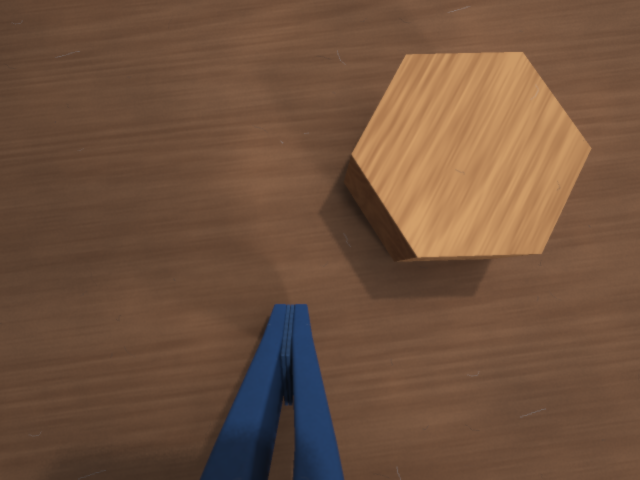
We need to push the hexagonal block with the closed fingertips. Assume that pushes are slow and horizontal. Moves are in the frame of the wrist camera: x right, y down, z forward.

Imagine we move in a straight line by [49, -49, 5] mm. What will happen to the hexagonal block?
It slides along with almost no turn.
